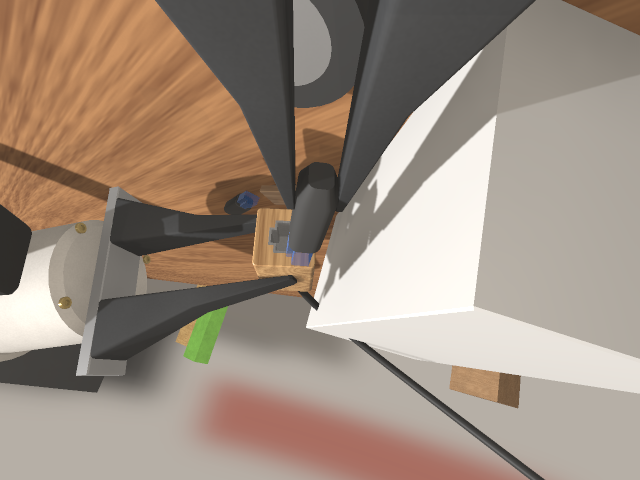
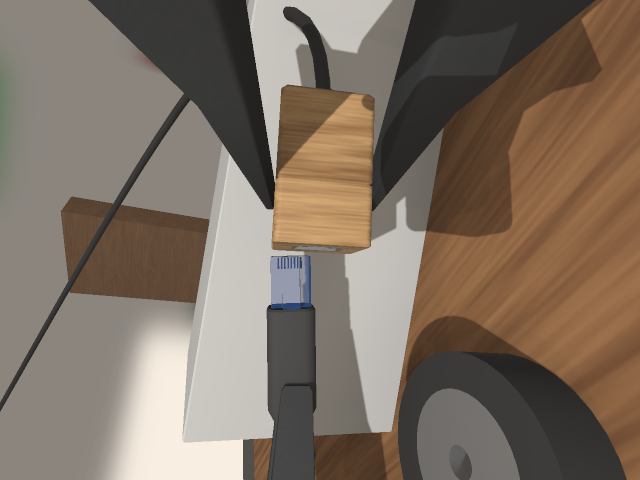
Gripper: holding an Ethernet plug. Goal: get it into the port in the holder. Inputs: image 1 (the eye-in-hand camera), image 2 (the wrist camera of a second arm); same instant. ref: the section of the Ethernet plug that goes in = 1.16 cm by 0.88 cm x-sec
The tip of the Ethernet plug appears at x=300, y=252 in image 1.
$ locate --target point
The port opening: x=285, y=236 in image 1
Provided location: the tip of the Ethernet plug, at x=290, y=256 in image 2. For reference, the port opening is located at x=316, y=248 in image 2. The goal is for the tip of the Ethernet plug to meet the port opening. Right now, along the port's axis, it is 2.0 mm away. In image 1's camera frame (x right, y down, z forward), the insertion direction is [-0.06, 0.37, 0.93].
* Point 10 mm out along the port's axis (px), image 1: x=284, y=226
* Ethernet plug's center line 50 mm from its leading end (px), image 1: x=321, y=176
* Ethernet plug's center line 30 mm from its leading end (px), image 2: x=291, y=356
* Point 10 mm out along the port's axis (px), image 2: x=315, y=284
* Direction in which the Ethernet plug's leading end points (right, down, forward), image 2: [-0.01, -1.00, 0.01]
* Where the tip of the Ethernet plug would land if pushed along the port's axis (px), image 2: x=290, y=249
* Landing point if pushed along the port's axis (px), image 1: x=300, y=253
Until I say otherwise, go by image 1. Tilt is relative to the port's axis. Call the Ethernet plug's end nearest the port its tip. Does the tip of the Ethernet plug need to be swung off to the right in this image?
Yes.
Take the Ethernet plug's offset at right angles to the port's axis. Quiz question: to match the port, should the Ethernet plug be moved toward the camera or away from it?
Away from it
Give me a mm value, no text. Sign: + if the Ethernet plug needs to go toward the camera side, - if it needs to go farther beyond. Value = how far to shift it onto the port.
-7.7
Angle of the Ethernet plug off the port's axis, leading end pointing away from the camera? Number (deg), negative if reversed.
-3.6
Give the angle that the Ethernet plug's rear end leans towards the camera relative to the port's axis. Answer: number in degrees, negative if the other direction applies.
-3.6
